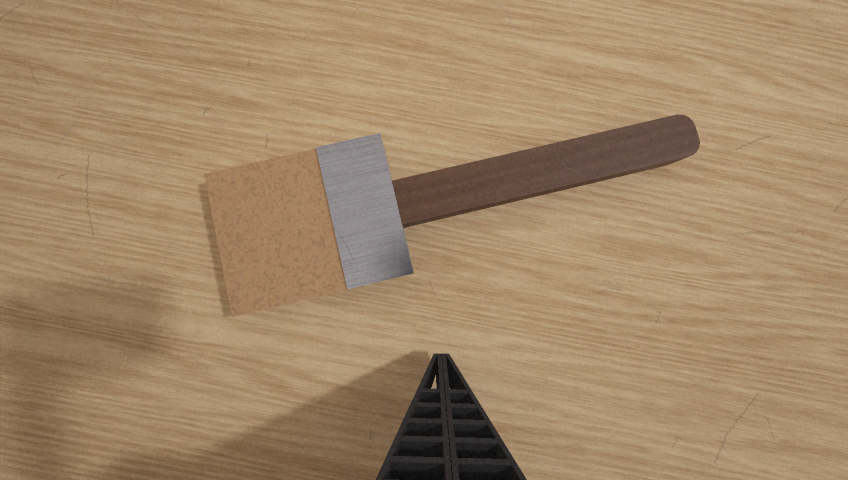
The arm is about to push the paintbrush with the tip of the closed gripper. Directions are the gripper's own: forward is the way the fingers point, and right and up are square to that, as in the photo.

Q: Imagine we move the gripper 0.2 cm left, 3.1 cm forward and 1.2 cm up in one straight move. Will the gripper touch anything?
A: Yes

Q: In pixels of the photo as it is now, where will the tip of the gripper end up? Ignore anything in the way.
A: [435, 294]

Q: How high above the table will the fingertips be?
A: -1.5 cm

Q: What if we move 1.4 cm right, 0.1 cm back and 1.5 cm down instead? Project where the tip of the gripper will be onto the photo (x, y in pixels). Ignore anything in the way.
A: [473, 394]

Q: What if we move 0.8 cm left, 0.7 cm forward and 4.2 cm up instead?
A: [425, 258]
